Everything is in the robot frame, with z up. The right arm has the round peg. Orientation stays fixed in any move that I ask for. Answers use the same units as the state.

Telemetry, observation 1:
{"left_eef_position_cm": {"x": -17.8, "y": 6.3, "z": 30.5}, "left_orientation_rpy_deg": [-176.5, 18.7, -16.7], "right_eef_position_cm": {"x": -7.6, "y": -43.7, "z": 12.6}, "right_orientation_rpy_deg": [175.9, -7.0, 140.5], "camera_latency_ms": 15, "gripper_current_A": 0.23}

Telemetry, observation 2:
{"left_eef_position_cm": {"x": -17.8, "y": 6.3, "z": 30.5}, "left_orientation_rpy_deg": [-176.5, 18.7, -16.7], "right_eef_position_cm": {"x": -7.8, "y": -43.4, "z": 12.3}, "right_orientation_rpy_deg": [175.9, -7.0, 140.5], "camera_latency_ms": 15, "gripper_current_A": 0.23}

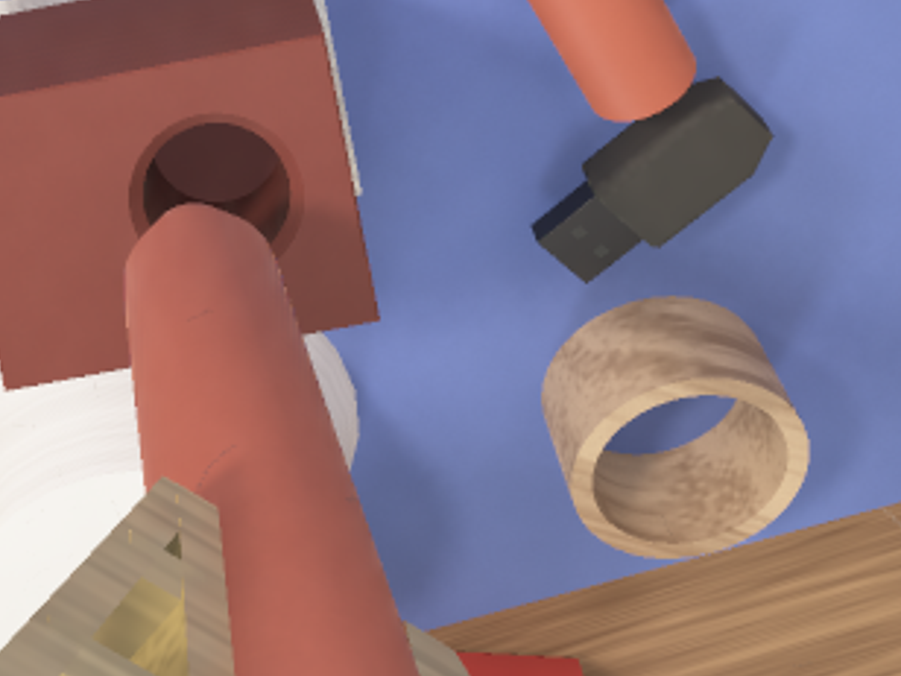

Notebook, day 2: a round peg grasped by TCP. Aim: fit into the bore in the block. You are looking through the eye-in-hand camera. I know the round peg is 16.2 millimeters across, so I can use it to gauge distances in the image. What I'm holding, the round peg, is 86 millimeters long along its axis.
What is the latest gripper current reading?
0.23 A
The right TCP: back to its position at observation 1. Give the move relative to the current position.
{"x": 0.2, "y": -0.3, "z": 0.3}
